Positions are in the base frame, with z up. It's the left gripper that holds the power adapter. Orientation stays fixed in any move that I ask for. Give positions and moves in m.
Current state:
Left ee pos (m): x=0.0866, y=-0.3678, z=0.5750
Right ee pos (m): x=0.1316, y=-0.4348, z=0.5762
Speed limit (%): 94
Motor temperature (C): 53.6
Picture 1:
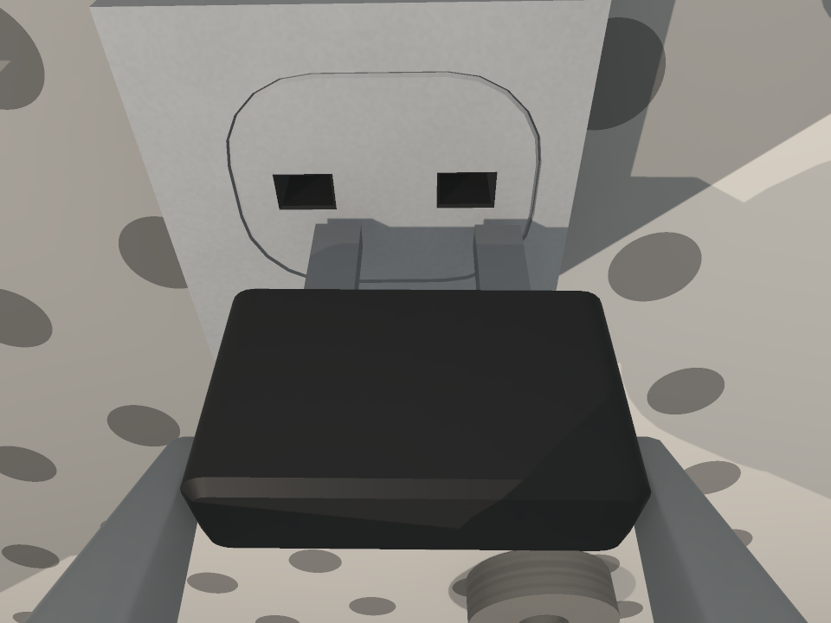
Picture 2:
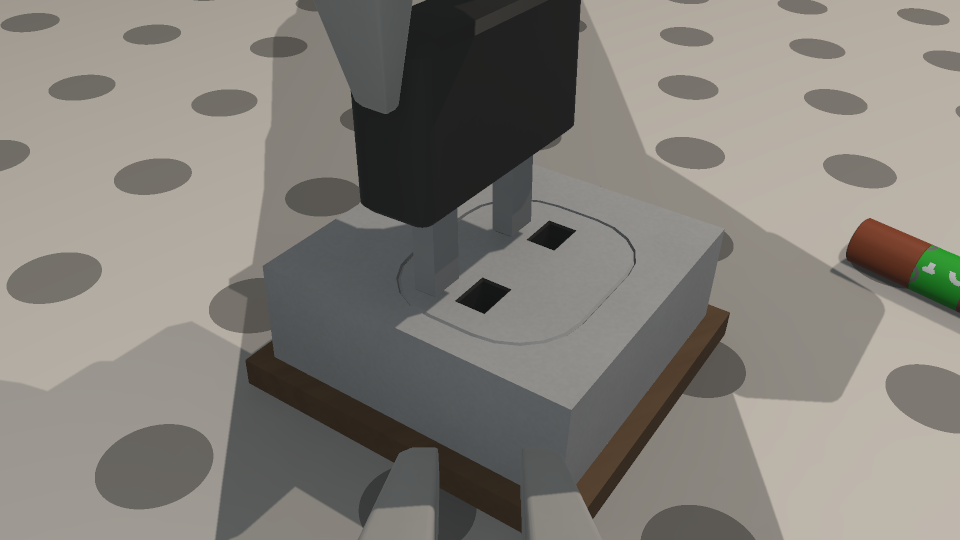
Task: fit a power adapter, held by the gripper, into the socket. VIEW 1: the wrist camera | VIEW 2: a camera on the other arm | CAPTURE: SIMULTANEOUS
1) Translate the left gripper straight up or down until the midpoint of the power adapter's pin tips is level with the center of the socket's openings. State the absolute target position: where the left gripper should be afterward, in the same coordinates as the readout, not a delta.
x=0.0866, y=-0.3678, z=0.5733
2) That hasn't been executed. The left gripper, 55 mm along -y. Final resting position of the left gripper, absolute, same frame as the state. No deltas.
x=0.0866, y=-0.4228, z=0.5750
